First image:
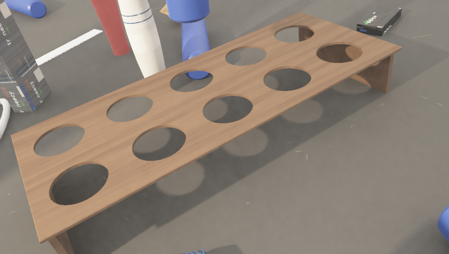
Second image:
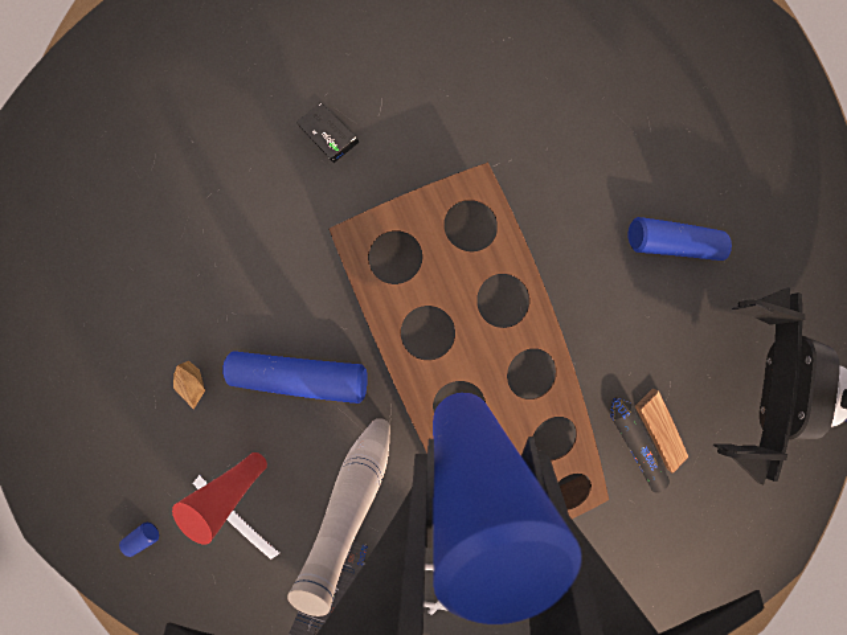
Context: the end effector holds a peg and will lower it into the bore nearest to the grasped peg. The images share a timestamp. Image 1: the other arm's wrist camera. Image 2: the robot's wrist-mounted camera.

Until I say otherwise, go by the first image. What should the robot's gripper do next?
Tilt the peg's back end 4° left, pivoting on its tip. Shift the peg 7.1 mm left and 2.0 mm towards the camera. Then slide it straight in.
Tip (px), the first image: (189, 16)
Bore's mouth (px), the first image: (191, 79)
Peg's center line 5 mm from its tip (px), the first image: (188, 7)
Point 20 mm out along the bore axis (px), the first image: (184, 49)
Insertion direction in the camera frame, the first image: [0.15, 0.78, 0.61]
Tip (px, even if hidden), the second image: (461, 419)
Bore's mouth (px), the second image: (459, 406)
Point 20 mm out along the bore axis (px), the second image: (462, 420)
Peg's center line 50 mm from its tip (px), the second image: (479, 476)
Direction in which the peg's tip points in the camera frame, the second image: [0.03, 0.01, 1.00]
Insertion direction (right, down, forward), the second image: [0.03, -0.05, 1.00]
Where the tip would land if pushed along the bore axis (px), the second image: (455, 393)
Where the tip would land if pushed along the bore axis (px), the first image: (202, 75)
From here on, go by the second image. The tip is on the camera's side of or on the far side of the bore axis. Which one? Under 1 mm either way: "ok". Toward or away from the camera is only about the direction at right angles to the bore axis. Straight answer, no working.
Camera's side
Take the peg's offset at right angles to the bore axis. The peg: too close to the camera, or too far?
Too close
